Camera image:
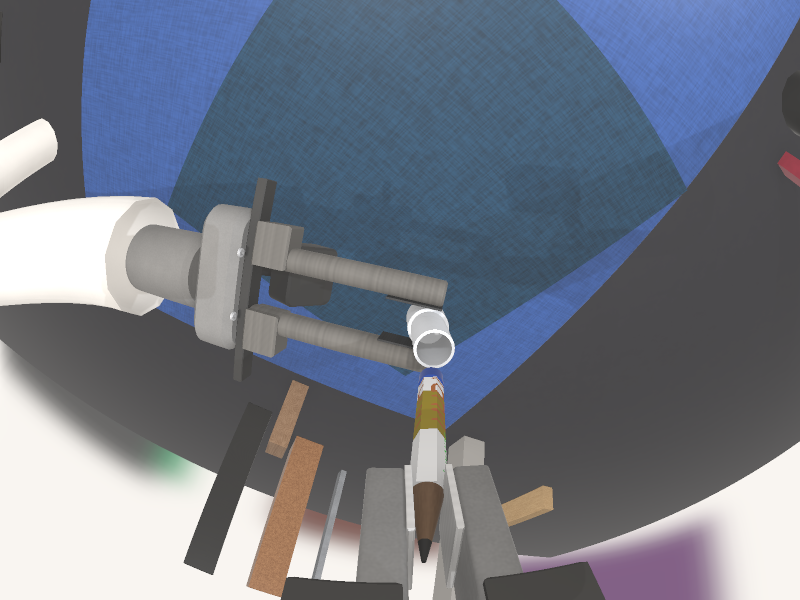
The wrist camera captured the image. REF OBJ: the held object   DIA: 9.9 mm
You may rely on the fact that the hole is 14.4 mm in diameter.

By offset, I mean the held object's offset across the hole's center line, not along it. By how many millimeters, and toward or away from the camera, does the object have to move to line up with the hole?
11.4 mm toward the camera.

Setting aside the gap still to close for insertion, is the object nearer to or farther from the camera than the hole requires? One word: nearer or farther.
farther

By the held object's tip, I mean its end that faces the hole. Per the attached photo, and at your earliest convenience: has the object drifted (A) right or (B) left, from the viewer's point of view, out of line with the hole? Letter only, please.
B

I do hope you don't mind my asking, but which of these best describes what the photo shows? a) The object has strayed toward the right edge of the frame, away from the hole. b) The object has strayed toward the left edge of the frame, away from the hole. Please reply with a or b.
b

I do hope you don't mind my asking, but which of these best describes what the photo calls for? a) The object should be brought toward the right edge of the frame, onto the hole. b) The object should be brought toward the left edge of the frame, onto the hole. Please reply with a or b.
a

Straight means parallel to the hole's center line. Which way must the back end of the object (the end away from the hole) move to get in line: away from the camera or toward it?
Away from the camera

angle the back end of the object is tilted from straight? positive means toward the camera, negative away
+3°

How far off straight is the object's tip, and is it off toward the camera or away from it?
3°, away from the camera

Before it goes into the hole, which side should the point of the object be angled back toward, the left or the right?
It should be angled back toward the left.
